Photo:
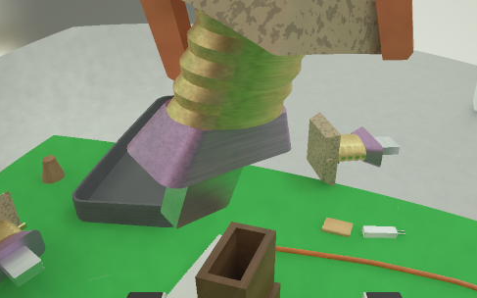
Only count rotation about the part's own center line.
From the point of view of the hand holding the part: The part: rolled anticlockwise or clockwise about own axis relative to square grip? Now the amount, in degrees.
Clockwise, 24 degrees
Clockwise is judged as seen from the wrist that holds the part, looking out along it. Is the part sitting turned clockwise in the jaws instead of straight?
Yes
